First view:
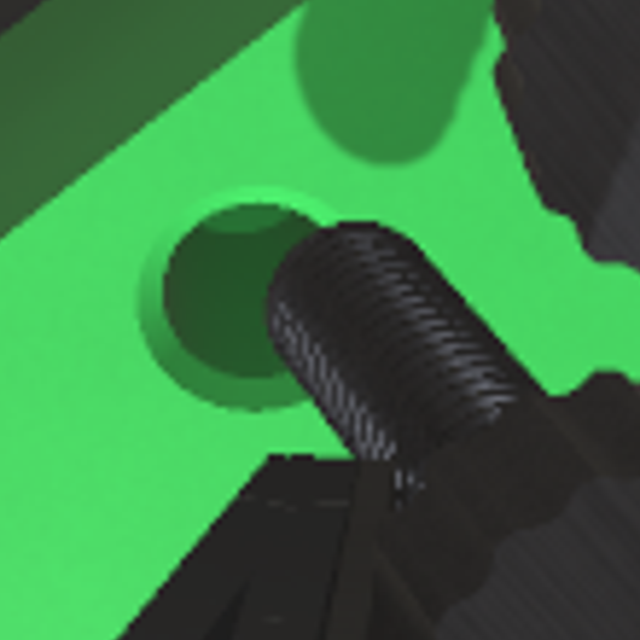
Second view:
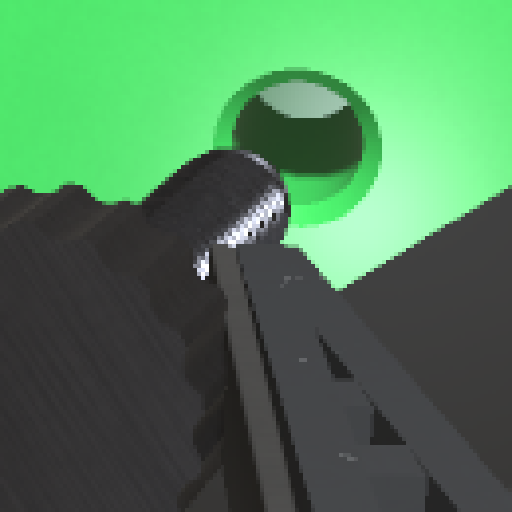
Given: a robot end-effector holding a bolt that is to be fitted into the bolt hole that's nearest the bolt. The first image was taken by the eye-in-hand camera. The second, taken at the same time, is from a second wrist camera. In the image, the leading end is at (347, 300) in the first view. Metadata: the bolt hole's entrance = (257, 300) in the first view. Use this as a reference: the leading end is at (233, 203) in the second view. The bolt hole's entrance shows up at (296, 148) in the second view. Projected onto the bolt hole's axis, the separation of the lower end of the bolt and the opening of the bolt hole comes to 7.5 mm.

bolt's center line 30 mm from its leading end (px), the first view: (535, 535)
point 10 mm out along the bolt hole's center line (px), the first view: (266, 365)
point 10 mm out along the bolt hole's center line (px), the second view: (292, 186)
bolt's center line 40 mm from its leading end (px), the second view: (59, 366)
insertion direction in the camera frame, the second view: [0.23, -0.26, 0.94]
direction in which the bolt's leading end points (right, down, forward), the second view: [0.44, -0.21, 0.87]
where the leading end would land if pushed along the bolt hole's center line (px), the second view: (238, 175)
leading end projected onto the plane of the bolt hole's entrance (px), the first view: (338, 254)
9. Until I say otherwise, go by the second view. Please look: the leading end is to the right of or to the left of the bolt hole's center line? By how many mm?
left, 4 mm
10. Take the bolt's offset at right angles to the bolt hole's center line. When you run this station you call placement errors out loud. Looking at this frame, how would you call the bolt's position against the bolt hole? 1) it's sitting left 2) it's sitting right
1
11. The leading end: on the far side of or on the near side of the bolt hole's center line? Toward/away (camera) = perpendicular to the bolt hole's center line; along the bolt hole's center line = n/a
far side
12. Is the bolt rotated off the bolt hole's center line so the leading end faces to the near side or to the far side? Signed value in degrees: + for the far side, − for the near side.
1
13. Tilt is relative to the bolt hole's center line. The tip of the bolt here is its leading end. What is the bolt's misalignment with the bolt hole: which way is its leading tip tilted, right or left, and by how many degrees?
Right, 13 degrees
